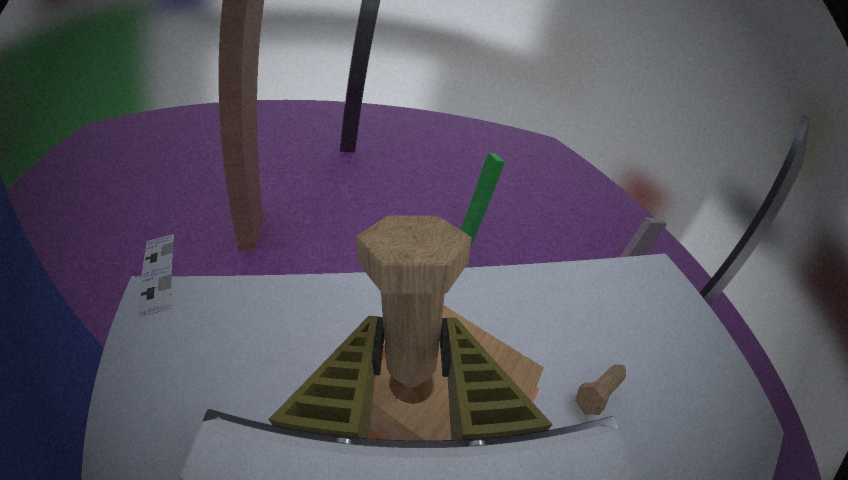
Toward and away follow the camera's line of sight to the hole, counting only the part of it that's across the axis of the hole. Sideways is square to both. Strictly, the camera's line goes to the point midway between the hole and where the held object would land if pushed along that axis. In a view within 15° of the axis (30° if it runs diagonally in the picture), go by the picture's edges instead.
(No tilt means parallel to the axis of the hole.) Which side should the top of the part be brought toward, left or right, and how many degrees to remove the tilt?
Right, 13°
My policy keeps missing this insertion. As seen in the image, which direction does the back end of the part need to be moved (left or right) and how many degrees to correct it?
Right, 13 degrees
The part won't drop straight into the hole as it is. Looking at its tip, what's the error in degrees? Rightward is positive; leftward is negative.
+13°
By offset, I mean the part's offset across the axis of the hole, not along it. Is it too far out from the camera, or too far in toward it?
Too far in toward the camera, 3.7 mm.
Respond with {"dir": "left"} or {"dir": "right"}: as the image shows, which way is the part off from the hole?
{"dir": "left"}
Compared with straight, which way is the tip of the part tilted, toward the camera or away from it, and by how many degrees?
Toward the camera, 5°
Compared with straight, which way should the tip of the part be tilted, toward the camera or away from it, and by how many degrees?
Away from the camera, 5°
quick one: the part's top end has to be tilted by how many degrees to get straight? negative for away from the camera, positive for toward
+5°
